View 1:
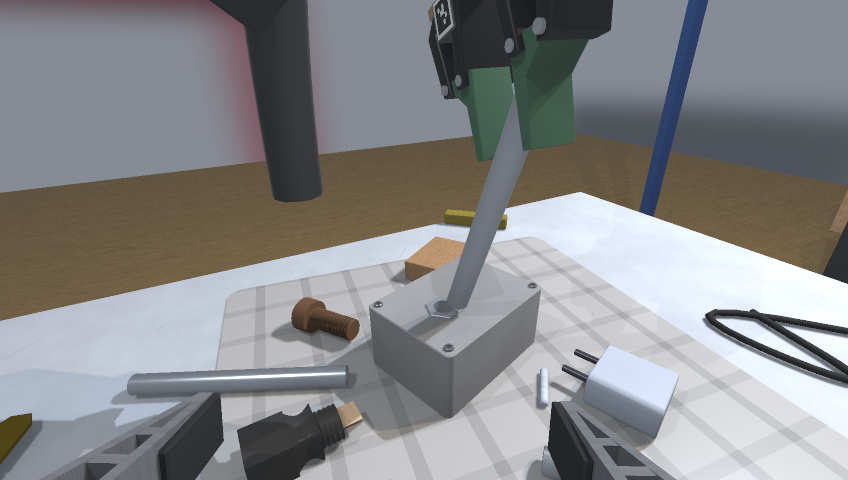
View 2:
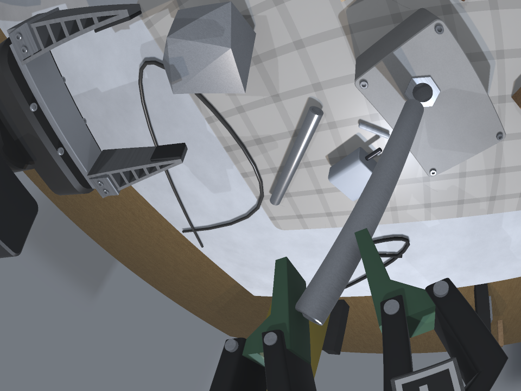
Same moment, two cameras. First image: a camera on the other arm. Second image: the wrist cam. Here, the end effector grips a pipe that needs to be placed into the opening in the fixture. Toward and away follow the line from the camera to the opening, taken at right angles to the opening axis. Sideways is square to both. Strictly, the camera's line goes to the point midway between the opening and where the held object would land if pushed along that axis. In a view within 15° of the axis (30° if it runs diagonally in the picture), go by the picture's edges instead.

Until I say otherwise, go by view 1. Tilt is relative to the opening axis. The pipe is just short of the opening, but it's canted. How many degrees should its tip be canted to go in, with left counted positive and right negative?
-11.3°
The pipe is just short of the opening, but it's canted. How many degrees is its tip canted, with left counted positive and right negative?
+11.3°
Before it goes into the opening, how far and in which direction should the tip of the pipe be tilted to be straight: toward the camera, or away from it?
18.3° toward the camera
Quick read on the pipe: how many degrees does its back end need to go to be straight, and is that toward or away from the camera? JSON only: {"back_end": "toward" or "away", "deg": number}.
{"back_end": "away", "deg": 18.3}
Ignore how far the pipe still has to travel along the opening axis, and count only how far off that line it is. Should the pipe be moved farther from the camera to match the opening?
Yes
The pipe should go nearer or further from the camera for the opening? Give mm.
Further, 4.9 mm.
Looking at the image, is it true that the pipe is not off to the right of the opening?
No
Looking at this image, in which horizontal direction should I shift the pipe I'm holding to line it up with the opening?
To the left.
